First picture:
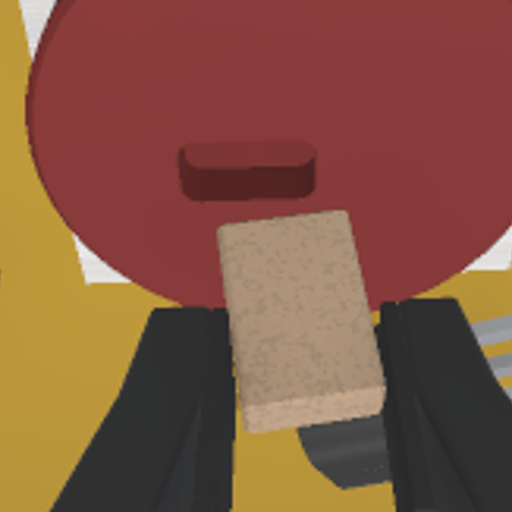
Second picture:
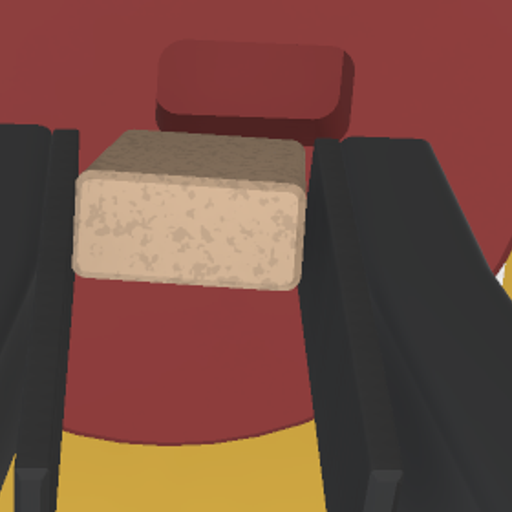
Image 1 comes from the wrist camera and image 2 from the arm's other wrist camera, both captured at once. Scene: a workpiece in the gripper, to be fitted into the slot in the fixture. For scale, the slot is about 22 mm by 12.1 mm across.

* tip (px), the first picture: (282, 231)
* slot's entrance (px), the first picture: (247, 171)
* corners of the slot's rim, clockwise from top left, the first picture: (174, 143), (315, 138), (316, 198), (183, 202)
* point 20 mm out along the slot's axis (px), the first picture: (244, 259)
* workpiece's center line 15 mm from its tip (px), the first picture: (298, 323)
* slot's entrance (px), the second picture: (255, 94)
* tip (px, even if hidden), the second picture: (210, 177)
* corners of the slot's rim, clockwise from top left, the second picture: (159, 38), (357, 47), (347, 147), (154, 140)
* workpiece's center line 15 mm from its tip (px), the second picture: (199, 203)
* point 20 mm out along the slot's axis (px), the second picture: (271, 164)
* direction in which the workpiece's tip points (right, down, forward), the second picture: [0.00, -0.04, 1.00]
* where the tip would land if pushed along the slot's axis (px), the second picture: (203, 115)
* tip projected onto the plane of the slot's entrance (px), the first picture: (282, 156)
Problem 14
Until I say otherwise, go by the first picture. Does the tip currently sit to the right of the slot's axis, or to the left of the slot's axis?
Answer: right
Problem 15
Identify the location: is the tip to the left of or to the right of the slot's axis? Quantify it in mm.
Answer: right, 5.5 mm
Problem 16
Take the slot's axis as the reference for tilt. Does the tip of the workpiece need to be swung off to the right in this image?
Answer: Yes.
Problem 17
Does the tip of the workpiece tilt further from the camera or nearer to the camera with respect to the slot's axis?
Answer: nearer
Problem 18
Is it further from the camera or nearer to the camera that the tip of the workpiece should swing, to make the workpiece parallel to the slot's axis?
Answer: further
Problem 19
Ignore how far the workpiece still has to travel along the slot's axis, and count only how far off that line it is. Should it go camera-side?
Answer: No.
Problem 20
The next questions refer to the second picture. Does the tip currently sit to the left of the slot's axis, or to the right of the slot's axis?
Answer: left
